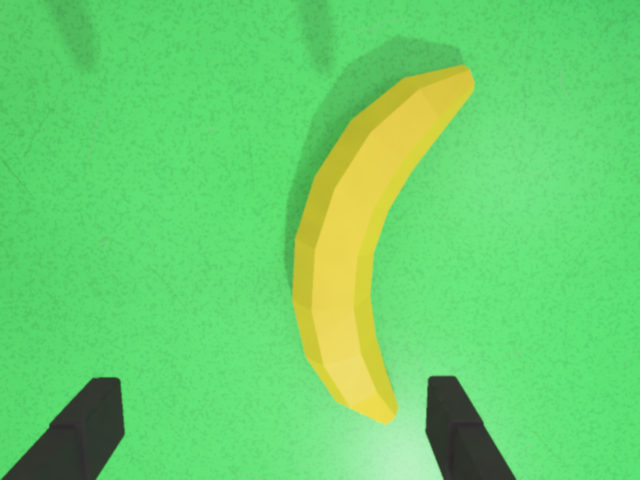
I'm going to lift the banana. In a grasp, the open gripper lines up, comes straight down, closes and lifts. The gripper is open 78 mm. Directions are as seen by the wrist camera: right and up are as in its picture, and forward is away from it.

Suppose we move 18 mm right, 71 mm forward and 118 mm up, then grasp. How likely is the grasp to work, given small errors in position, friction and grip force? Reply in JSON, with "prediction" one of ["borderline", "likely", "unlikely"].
{"prediction": "unlikely"}

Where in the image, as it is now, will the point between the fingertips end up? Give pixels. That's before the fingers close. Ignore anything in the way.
[335, 52]
